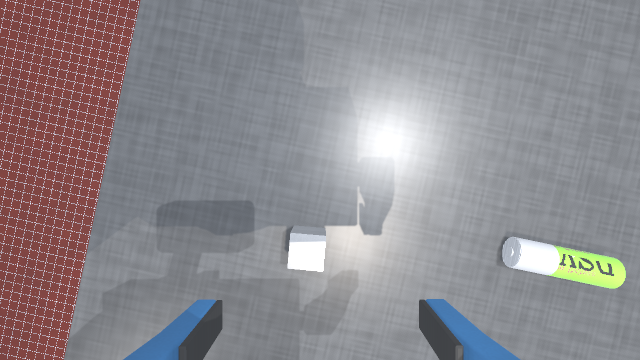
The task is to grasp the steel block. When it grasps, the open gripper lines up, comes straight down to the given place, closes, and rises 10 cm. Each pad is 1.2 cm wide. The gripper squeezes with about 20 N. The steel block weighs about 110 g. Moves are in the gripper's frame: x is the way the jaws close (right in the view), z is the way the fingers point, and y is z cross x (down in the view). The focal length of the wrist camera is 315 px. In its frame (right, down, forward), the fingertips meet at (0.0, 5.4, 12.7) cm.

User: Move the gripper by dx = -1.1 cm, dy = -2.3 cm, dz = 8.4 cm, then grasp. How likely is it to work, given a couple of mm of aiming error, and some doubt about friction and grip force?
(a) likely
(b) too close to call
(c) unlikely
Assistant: b
